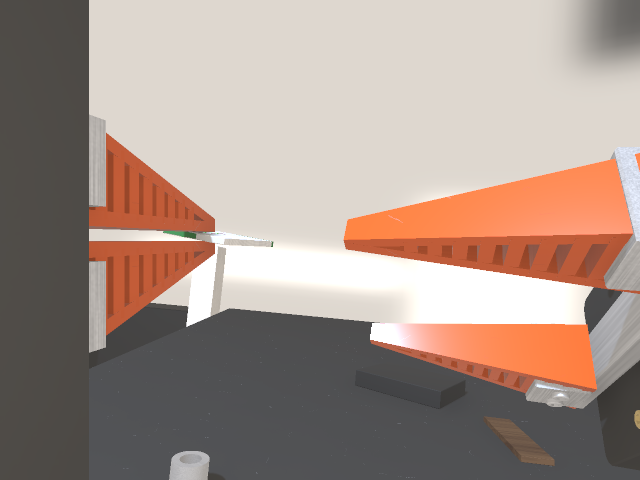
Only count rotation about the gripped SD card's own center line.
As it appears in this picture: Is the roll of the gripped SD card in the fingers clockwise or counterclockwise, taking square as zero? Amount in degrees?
9° clockwise

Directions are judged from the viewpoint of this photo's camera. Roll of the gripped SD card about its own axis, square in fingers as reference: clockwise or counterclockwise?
Clockwise

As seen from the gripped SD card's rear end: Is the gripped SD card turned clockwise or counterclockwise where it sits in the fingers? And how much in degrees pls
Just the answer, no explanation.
9° clockwise

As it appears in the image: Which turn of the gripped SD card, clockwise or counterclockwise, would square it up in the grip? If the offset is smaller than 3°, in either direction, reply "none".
Counterclockwise
